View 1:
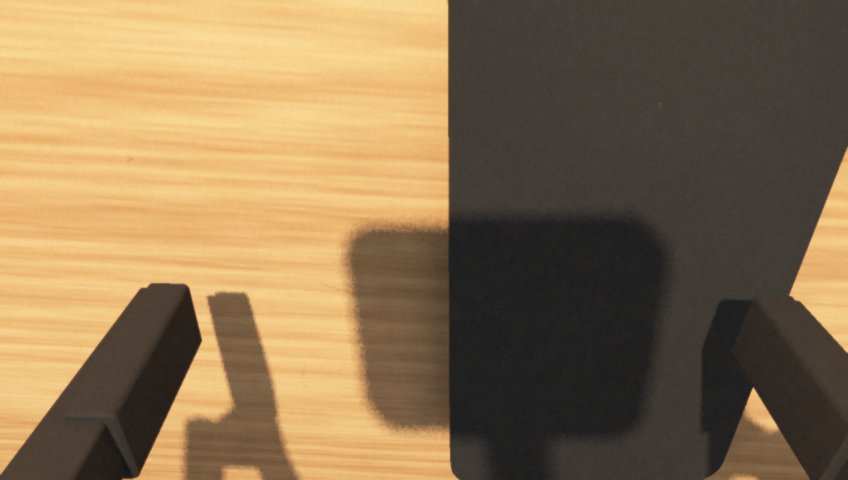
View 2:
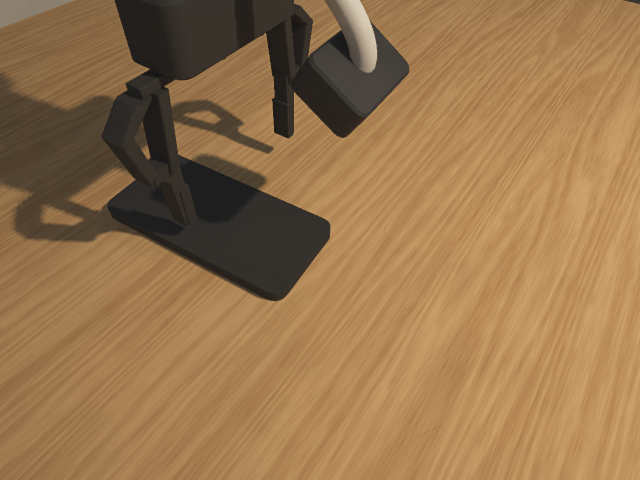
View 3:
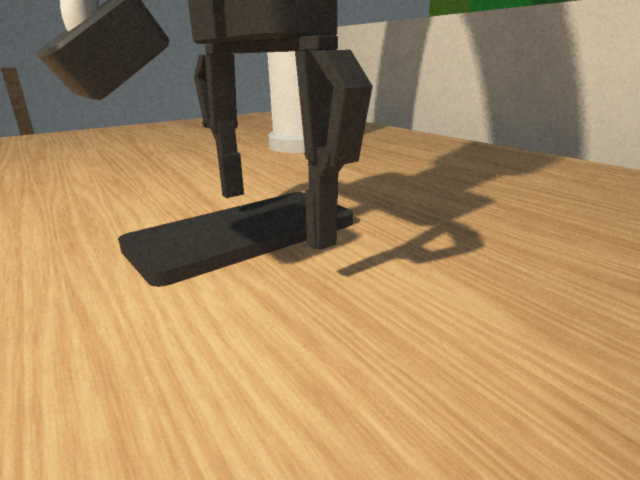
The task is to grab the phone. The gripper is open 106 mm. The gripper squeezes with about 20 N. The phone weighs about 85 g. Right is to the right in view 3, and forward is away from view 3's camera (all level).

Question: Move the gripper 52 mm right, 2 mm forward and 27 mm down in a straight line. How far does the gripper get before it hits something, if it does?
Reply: About 31 mm
